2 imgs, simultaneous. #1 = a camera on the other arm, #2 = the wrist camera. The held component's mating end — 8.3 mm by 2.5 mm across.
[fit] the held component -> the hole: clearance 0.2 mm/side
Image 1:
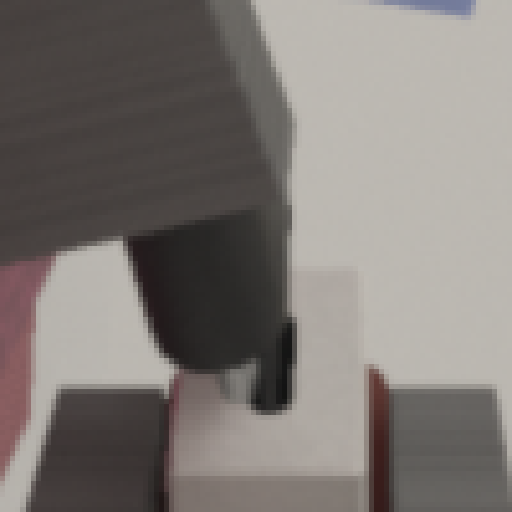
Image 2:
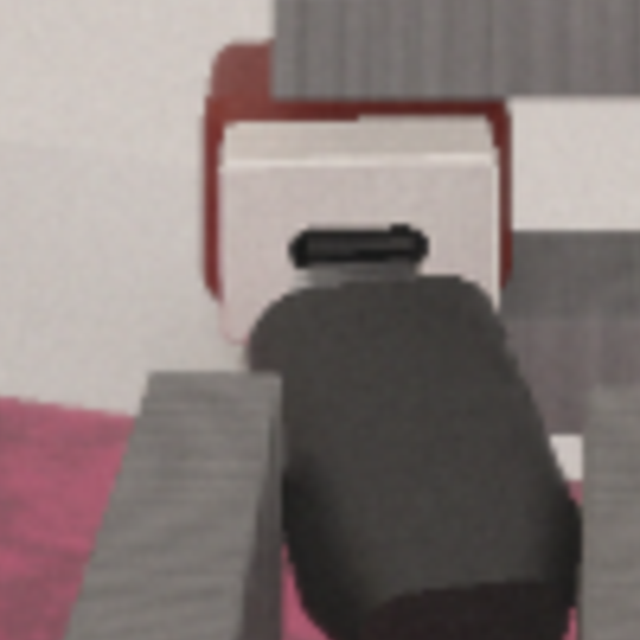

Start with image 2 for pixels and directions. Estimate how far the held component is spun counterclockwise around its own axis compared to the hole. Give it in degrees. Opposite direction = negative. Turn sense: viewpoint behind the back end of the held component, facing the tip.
0

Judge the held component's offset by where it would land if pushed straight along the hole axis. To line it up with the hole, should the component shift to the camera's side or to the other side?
the camera's side

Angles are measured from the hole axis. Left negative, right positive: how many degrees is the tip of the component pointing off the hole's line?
-8°

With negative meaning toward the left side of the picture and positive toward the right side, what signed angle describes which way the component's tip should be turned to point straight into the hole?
+8°

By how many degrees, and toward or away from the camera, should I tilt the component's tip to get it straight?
8 degrees, away from the camera.

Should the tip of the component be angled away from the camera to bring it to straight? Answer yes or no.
yes
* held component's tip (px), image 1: (244, 349)
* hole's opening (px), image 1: (271, 361)
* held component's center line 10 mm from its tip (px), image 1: (215, 238)
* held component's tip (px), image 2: (355, 279)
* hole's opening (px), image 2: (359, 249)
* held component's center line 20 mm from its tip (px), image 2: (410, 458)
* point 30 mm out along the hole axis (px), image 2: (365, 459)
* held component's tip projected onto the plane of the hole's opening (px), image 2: (355, 275)
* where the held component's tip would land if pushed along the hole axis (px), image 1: (244, 358)
